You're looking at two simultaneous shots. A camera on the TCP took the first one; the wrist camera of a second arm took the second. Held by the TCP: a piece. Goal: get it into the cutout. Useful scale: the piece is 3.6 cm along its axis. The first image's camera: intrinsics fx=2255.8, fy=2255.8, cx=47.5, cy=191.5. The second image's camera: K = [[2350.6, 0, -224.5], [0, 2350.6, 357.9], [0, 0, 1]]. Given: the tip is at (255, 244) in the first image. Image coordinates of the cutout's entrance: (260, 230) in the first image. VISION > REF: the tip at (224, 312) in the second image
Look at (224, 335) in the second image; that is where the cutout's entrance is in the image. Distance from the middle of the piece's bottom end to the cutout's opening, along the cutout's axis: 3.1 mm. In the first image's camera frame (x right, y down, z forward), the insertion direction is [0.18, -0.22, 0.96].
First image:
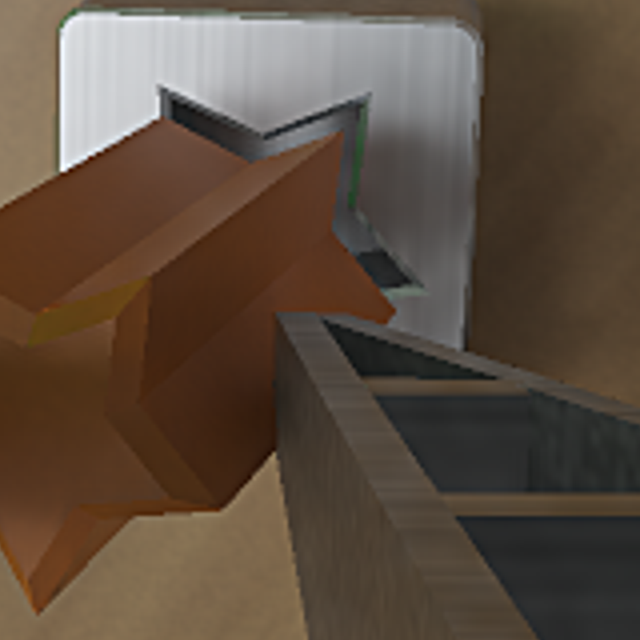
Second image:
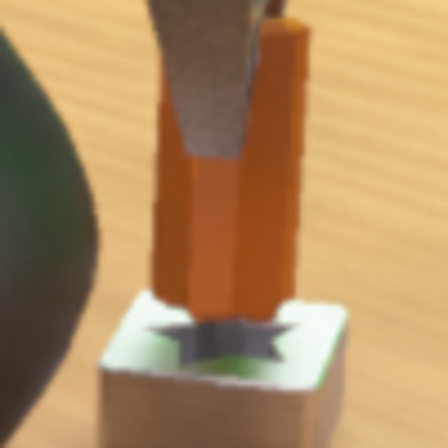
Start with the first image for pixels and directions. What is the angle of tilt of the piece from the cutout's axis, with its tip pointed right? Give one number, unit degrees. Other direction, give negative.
11
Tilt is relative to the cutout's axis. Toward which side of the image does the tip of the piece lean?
Right
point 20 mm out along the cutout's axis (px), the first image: (226, 318)
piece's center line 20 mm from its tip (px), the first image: (144, 334)
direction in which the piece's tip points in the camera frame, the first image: [0.37, -0.22, 0.90]
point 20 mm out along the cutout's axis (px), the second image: (228, 184)
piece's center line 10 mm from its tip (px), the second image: (228, 233)
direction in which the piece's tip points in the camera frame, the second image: [-0.01, 0.97, 0.23]
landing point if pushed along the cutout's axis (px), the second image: (223, 335)
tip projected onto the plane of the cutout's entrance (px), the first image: (259, 232)
